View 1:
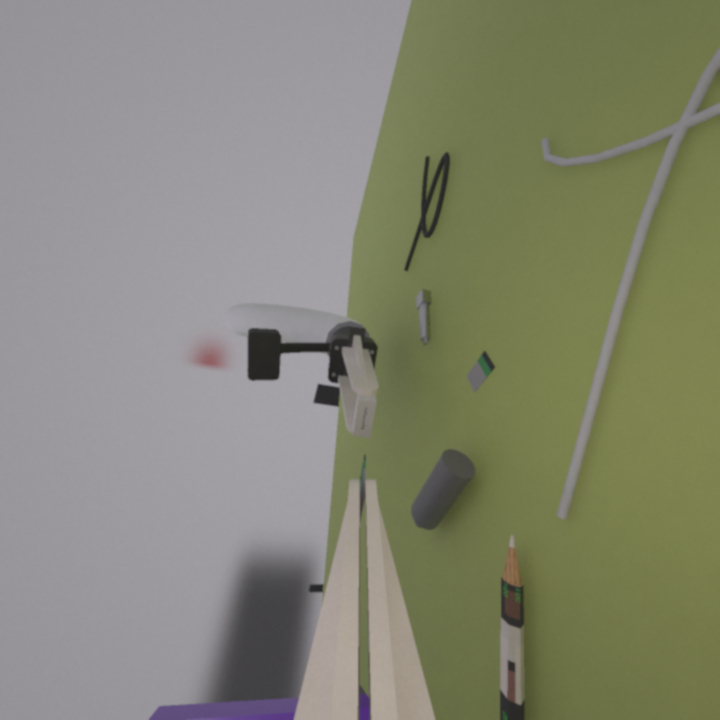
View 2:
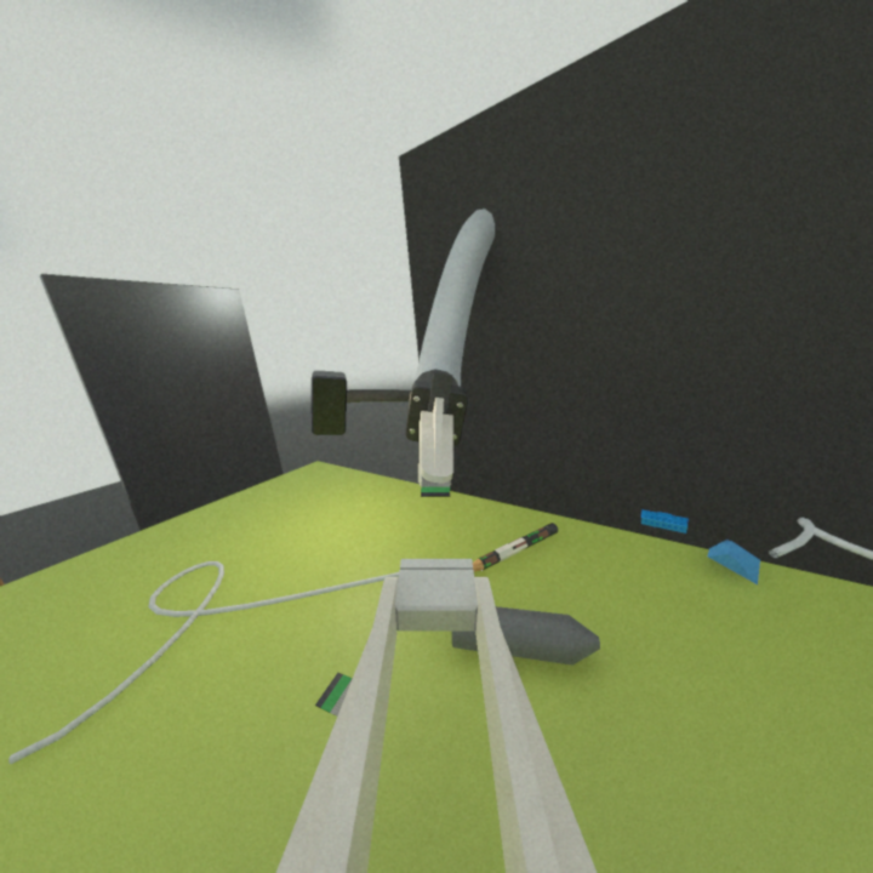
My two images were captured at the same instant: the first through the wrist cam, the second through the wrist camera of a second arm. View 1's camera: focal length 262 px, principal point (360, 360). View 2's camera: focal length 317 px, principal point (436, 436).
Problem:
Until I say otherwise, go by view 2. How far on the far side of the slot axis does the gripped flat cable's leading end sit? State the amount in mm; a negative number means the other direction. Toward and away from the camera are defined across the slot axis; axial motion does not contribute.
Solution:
-2
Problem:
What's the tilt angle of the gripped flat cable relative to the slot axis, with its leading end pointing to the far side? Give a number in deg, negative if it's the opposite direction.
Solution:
0
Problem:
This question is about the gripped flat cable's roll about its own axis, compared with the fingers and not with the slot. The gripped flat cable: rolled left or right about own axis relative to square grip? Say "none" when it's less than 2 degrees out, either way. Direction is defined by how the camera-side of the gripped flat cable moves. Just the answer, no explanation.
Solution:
Left
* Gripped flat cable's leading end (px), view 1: (362, 468)
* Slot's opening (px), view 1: (364, 419)
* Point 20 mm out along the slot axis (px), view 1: (364, 434)
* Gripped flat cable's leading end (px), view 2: (435, 496)
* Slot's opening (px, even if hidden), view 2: (436, 570)
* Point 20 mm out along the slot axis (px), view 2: (436, 538)
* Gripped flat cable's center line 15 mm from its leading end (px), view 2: (435, 483)
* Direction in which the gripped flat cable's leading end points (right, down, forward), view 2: [0.00, 0.40, -0.92]
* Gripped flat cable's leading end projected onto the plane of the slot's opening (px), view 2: (435, 567)
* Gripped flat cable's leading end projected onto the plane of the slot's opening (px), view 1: (362, 418)
